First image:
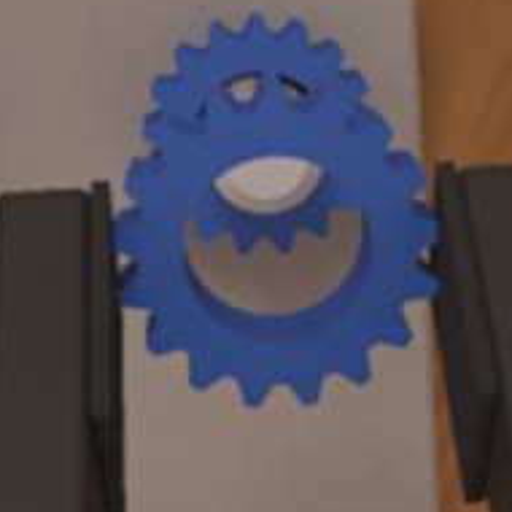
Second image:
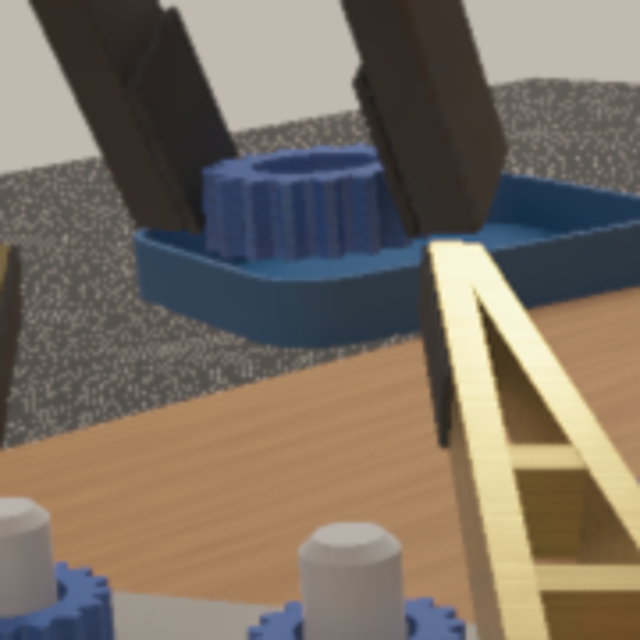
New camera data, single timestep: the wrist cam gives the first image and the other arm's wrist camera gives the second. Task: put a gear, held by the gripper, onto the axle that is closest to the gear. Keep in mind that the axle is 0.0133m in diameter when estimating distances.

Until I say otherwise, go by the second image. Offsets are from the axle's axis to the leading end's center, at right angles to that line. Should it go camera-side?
Yes.
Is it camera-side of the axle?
No.
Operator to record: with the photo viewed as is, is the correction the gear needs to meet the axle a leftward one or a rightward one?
Rightward
